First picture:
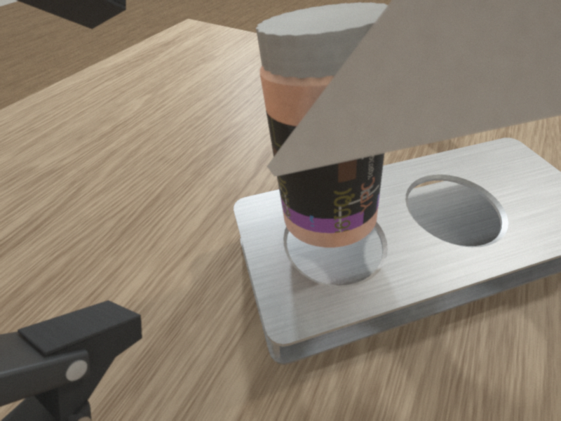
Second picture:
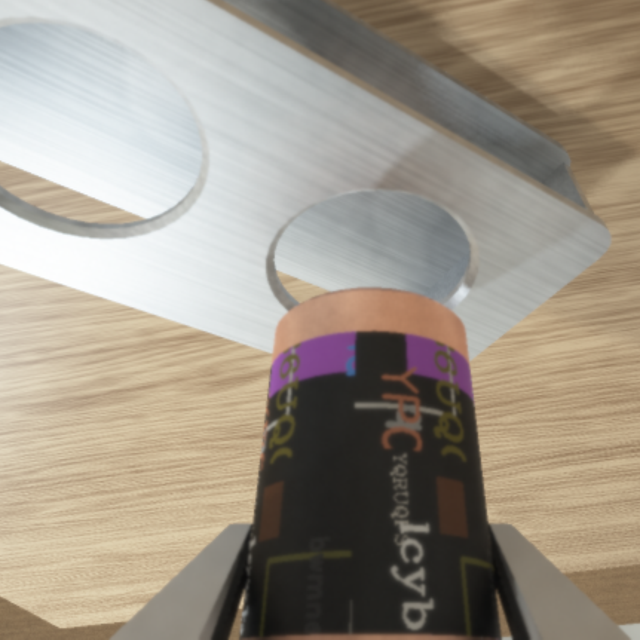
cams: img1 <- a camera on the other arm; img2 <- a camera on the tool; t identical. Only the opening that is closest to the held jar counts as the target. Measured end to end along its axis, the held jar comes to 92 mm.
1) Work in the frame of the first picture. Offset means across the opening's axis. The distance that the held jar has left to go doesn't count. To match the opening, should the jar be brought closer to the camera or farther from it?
Closer
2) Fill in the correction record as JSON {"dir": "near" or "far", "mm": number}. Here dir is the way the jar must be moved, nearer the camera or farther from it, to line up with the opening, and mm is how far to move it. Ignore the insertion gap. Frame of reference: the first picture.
{"dir": "near", "mm": 4.0}
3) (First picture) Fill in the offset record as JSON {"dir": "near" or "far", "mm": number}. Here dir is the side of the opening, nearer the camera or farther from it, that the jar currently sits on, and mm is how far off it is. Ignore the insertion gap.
{"dir": "far", "mm": 4.0}
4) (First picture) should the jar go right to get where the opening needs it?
yes
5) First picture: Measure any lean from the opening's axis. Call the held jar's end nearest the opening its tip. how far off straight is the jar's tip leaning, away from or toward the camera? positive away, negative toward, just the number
-7°
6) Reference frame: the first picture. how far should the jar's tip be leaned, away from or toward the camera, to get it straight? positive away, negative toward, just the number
+7°
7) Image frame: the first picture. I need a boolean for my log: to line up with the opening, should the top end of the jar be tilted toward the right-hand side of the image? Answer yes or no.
yes
